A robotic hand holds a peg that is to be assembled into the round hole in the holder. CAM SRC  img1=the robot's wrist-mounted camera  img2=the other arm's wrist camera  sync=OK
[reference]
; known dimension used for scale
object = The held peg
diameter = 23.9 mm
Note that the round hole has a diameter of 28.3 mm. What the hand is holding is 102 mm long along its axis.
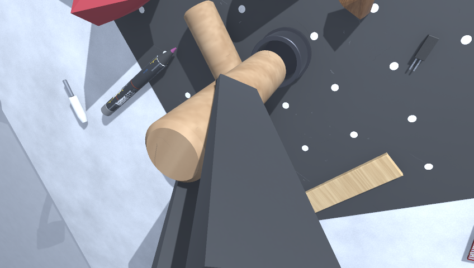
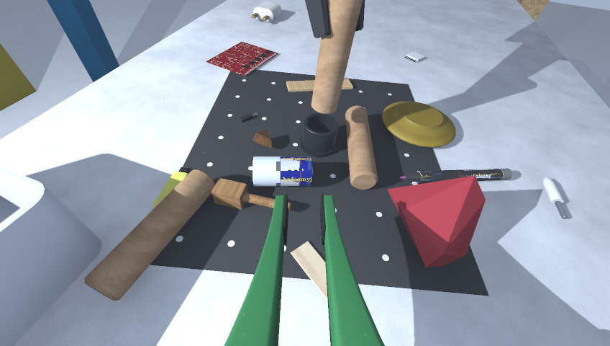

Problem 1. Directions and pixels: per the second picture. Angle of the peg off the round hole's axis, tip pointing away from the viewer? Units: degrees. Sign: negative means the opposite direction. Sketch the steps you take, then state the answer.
Tip at (323, 107)
50 mm back along its center line: (334, 52)
If it were straight, that would be at (331, 53)
The difference has a component of 0.7 px away from the viewer
At about 0.56 px/mm, that's 0.7 / 0.56 = 1.2 mm
Its rear end leans asin(1.2 / 50) = 1° that way, so its tip points toward the viewer
Answer: -1
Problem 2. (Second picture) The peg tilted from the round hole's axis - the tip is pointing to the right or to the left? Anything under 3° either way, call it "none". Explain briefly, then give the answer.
Tip at (323, 107)
50 mm back along its center line: (334, 52)
If it were straight, that would be at (331, 53)
The difference has a component of 2.4 px to the right
At about 1.28 px/mm, that's 2.4 / 1.28 = 1.9 mm
Its rear end leans asin(1.9 / 50) = 2° that way, so its tip points to the left
Answer: none
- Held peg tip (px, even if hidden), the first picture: (267, 69)
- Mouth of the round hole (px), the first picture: (275, 62)
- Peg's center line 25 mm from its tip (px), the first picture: (252, 82)
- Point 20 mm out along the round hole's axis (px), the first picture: (266, 70)
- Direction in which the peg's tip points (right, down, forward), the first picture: [0.39, -0.45, 0.81]
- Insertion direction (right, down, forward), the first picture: [0.36, -0.42, 0.83]
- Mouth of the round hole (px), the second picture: (321, 123)
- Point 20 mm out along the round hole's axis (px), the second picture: (323, 105)
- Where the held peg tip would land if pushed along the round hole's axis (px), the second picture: (321, 123)
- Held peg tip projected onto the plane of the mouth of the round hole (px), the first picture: (274, 63)
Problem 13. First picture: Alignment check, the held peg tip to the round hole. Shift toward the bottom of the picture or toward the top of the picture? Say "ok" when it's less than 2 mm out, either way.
ok
